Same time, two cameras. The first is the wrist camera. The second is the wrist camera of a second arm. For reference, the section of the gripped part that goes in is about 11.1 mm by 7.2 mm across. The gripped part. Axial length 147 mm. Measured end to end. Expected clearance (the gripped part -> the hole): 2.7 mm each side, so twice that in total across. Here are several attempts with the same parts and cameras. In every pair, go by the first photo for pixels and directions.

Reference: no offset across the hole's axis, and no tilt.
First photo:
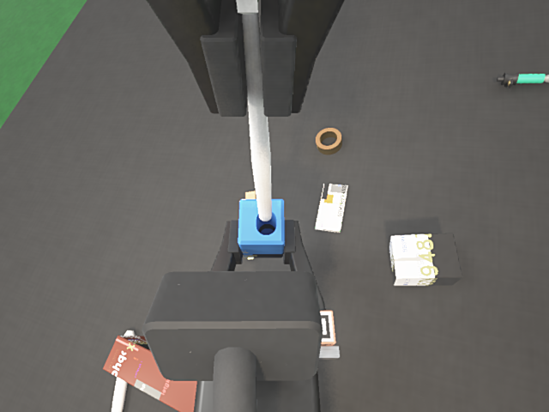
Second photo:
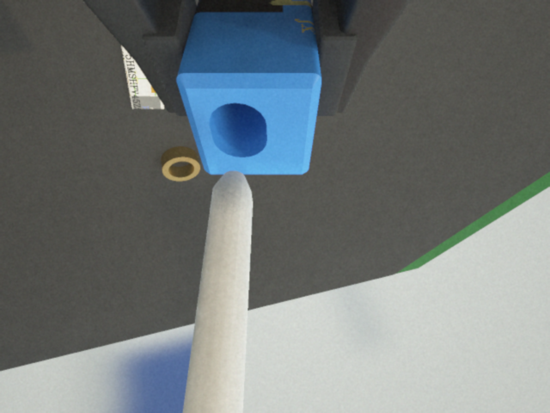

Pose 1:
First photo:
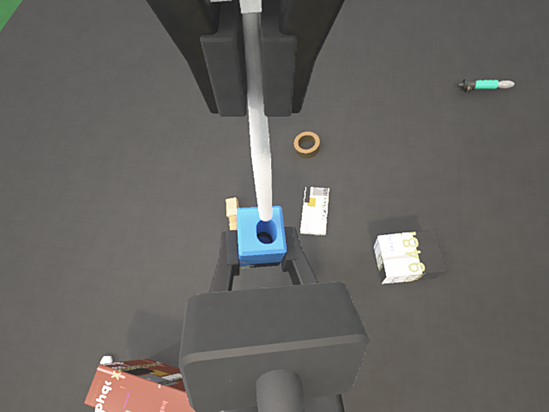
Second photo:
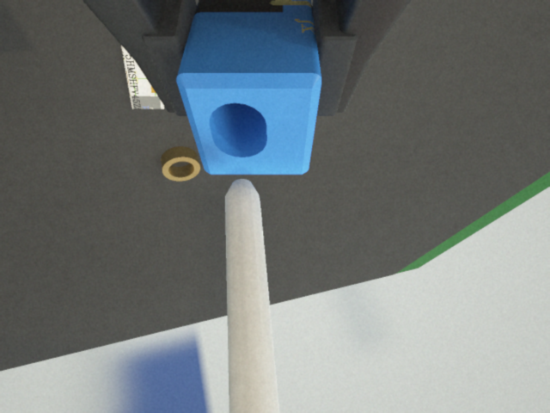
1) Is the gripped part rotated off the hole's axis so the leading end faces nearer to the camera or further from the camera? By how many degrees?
Further, 2°
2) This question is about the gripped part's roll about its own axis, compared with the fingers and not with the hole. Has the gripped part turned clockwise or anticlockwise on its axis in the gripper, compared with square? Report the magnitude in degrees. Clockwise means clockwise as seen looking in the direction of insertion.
Anticlockwise, 7°
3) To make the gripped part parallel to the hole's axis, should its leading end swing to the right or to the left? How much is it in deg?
Left, 6°
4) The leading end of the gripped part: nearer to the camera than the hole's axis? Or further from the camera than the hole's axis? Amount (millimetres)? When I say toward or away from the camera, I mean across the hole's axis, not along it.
Further, 6.0 mm
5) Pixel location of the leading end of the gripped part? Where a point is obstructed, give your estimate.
(265, 214)
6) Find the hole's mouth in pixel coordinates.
(266, 231)

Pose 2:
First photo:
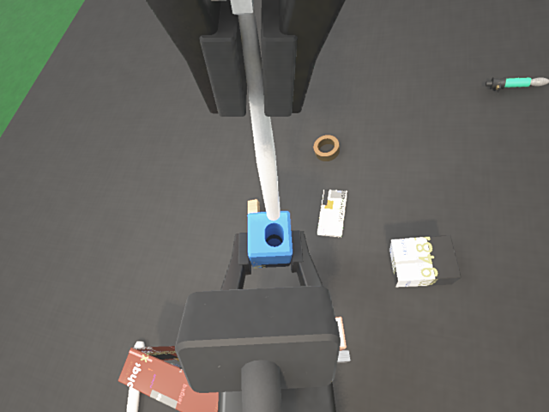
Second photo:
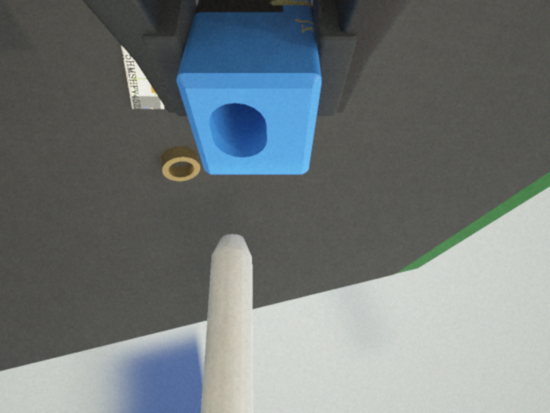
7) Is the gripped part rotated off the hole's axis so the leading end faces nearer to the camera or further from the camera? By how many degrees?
0°
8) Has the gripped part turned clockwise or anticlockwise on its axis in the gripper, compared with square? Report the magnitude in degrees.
0°
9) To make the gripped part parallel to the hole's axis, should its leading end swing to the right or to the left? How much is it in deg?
Left, 3°
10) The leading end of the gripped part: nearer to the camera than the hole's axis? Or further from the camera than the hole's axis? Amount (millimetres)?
Further, 4.7 mm
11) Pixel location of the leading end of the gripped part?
(273, 213)
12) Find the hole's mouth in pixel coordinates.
(274, 234)

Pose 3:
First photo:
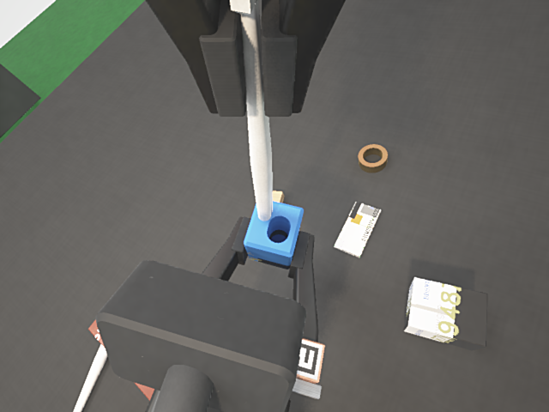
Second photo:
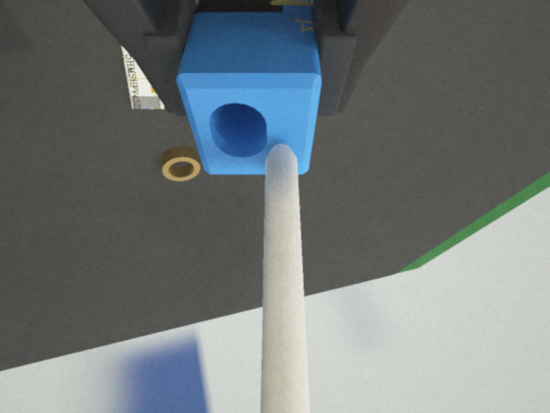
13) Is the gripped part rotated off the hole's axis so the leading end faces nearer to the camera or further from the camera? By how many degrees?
0°
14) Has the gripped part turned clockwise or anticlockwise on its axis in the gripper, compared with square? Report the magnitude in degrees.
Clockwise, 15°
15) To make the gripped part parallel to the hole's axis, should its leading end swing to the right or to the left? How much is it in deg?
0°
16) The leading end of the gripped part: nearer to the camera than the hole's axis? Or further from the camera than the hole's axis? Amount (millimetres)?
Further, 9.0 mm
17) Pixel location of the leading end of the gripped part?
(265, 214)
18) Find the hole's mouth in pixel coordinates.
(278, 229)

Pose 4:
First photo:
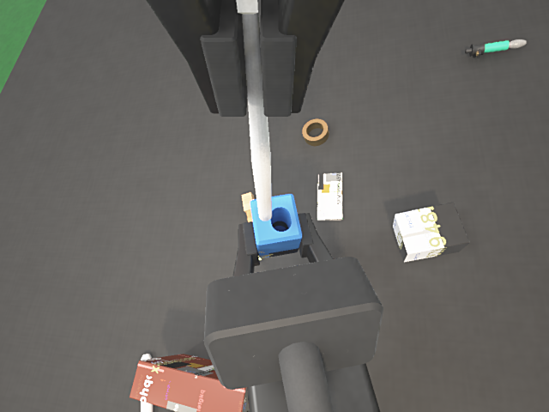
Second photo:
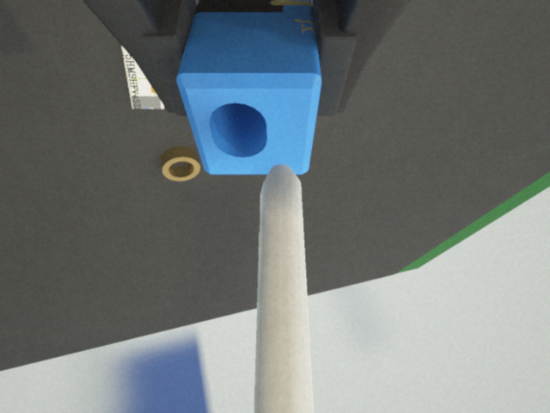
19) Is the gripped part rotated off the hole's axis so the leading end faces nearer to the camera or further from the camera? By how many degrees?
0°
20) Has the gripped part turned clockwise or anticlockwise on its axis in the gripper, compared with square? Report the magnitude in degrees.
0°
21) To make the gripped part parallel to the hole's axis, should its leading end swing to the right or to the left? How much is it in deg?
0°
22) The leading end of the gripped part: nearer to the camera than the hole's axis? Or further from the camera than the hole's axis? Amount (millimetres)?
Nearer, 1.6 mm
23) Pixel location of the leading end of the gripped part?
(265, 214)
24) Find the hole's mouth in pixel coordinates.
(280, 219)

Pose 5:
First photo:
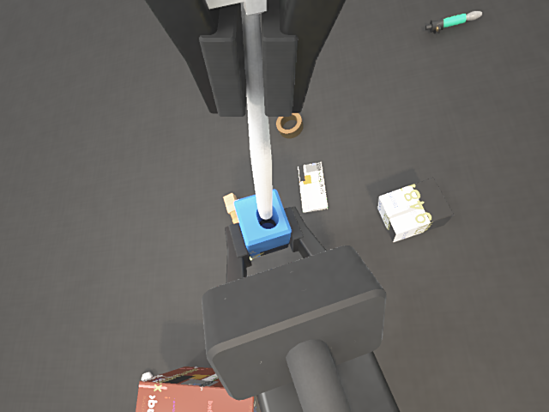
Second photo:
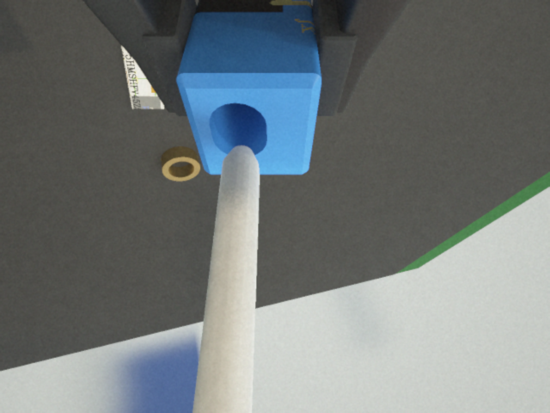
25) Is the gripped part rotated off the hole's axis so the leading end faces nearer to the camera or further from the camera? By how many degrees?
0°
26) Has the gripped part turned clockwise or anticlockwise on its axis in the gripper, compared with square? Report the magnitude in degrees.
Anticlockwise, 18°
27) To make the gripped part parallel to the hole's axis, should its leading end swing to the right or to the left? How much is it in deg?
0°
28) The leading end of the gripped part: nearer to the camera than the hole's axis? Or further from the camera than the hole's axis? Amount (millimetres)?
Nearer, 0.3 mm
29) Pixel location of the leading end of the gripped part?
(265, 212)
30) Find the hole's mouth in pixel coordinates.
(267, 216)
